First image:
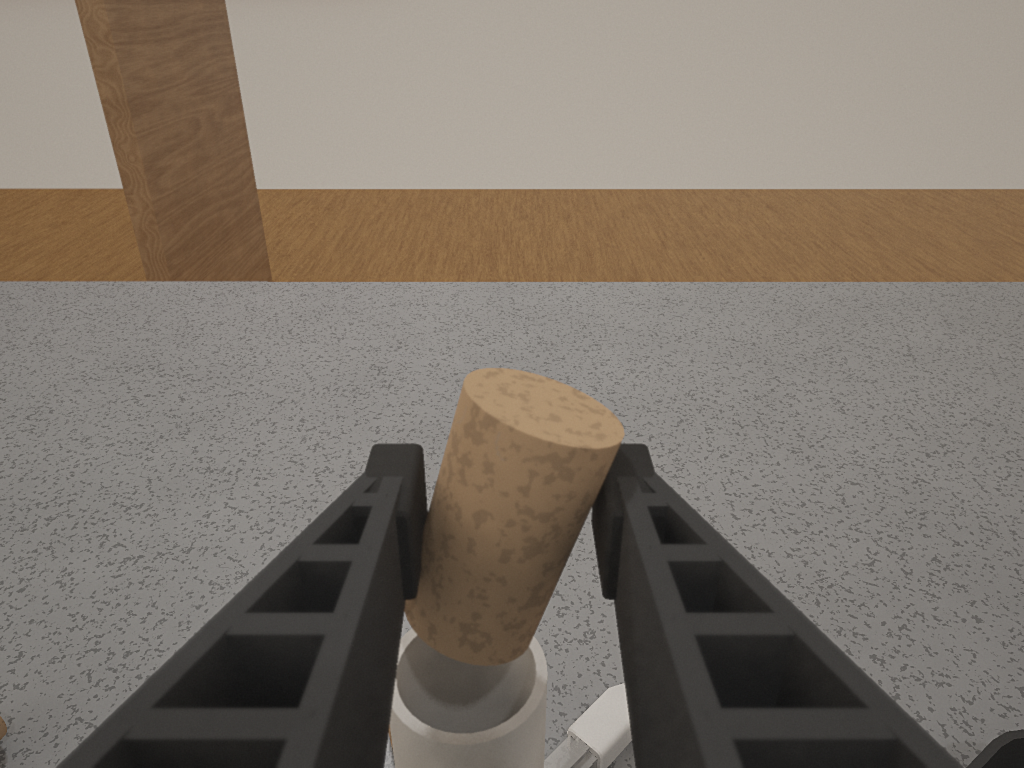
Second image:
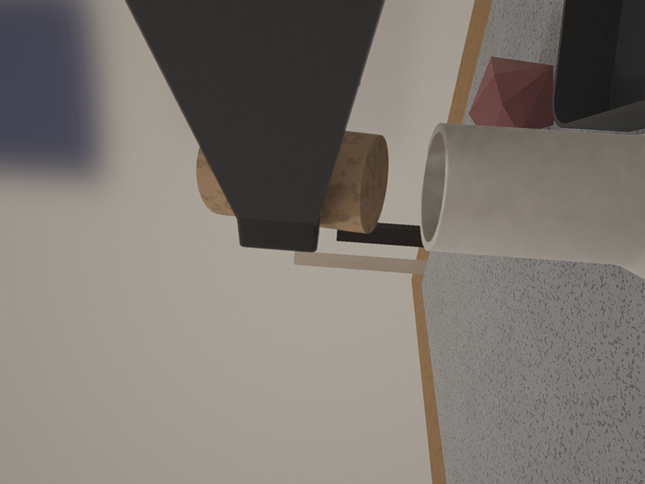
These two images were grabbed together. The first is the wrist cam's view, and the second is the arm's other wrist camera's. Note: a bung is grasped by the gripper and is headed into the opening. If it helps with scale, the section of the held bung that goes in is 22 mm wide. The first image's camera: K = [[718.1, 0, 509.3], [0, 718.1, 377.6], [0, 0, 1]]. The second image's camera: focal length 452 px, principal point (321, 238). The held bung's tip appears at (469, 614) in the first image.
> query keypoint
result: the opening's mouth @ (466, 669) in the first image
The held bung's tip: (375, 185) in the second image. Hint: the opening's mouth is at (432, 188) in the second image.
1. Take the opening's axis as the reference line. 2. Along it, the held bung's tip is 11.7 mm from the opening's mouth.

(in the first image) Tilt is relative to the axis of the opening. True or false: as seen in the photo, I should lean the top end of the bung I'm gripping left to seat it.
True
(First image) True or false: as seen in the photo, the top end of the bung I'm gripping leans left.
False
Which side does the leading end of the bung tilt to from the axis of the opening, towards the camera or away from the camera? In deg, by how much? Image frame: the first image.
6.6° towards
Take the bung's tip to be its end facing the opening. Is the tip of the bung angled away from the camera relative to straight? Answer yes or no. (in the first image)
no
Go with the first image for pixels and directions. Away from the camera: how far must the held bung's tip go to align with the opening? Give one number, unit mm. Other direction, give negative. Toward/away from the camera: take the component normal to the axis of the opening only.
-0.6
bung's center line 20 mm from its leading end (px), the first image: (507, 508)
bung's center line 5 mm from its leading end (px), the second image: (353, 182)
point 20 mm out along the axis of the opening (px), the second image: (336, 181)
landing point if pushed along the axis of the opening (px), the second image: (431, 188)
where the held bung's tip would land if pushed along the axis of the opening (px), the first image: (471, 666)
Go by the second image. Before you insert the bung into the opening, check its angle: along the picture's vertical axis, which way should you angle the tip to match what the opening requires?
Up
